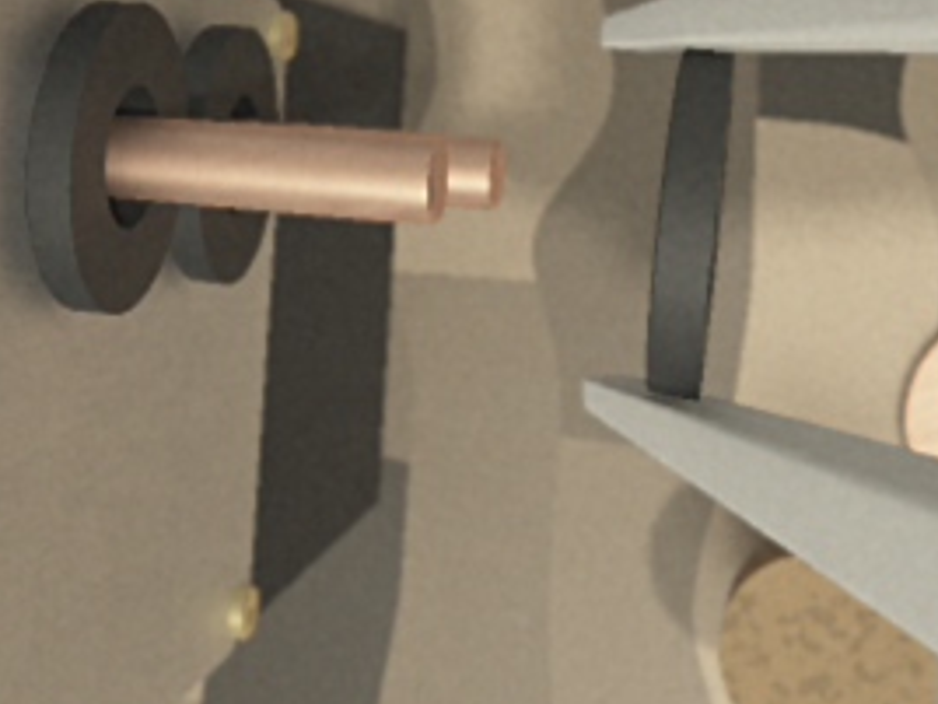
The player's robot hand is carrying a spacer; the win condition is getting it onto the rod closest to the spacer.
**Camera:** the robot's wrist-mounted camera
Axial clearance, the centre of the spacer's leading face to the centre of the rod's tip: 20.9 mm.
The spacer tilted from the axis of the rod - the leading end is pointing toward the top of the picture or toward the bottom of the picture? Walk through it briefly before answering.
Leading end at (666, 217)
10 mm back along its center line: (780, 233)
If it were straight, that would be at (781, 226)
The difference has a component of 6.6 px toward the bottom of the picture
At about 11.31 px/mm, that's 6.6 / 11.31 = 0.6 mm
Its rear end leans asin(0.6 / 10) = 3° that way, so its leading end points toward the top of the picture
So: Up

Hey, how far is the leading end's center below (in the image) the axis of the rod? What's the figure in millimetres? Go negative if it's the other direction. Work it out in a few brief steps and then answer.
Leading end at (666, 217), rod at (441, 181)
Gap along the axis ≈ 20.9 mm
Pushed straight on, it lands at (441, 198)
Its miss has a component of 16.4 px toward the bottom of the picture
Scale that way ≈ 10.63 px/mm
Offset = 16.4 / 10.63 = 1.5 mm
So: 1.5
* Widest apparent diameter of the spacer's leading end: 346 px
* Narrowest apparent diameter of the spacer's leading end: 17 px
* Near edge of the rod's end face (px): (434, 181)
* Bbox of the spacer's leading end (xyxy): [645, 47, 686, 391]
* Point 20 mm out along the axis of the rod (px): (657, 199)
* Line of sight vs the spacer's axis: 87°
